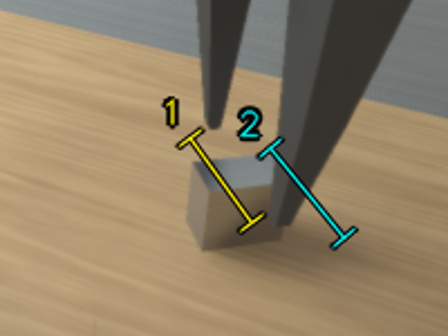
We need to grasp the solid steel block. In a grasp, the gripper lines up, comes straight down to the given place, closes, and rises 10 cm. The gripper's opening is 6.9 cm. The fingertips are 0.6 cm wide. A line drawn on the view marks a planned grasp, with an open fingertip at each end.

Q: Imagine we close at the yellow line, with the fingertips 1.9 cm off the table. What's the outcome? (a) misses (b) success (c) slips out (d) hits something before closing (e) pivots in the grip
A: b
